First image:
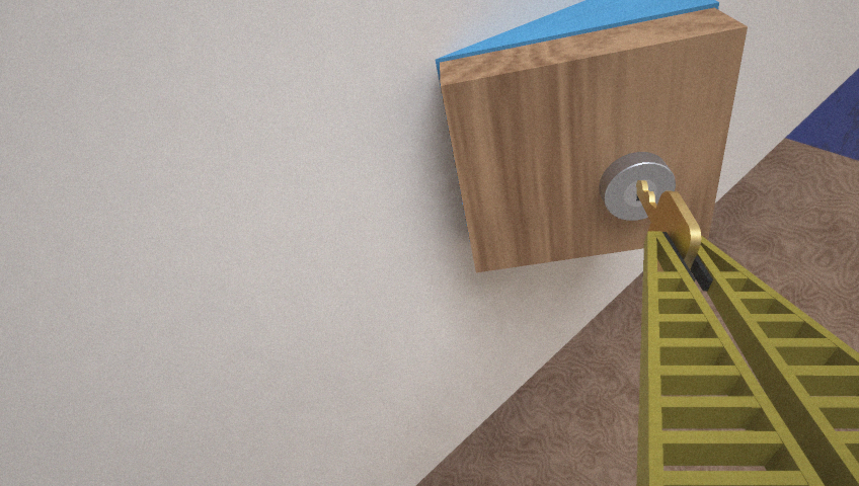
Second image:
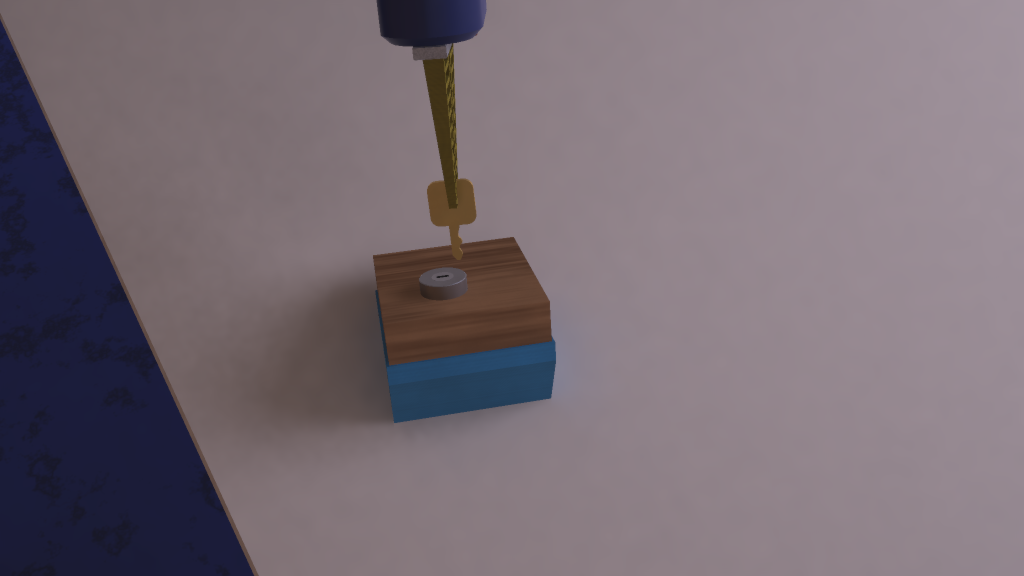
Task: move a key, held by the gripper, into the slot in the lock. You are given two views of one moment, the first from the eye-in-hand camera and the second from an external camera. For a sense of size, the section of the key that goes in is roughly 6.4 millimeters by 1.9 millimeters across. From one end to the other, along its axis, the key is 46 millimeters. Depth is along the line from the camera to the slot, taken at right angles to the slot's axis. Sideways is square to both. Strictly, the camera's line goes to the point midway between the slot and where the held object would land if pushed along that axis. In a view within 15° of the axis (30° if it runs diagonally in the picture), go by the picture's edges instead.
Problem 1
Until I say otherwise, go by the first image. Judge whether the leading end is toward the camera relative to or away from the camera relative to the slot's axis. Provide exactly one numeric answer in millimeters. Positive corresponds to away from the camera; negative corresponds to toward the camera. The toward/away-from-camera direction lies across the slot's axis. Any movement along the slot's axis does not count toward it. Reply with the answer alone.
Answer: -10.8

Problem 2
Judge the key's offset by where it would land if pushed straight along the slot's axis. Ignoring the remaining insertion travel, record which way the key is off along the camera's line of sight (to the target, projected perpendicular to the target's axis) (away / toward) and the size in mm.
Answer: Toward, 10.8 mm

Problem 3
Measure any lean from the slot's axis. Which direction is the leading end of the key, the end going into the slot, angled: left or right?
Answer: right

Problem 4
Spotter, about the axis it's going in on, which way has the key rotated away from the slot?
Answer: Clockwise

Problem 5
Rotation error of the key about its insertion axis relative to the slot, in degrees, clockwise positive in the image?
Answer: +11
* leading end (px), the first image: (639, 182)
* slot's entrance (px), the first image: (640, 193)
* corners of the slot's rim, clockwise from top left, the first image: (637, 186), (644, 185), (642, 200), (636, 201)
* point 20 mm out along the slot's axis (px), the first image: (658, 224)
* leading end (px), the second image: (459, 259)
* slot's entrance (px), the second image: (442, 276)
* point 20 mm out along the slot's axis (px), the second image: (439, 243)
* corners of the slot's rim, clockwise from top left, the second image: (436, 276), (448, 274), (449, 276), (436, 278)
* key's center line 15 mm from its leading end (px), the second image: (455, 234)
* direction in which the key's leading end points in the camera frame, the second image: [0.10, 0.92, 0.38]
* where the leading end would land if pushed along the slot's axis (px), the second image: (460, 271)
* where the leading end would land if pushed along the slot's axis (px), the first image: (632, 171)

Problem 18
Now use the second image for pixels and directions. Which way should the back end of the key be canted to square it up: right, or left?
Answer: It should be canted right.

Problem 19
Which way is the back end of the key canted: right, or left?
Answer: It's canted left.
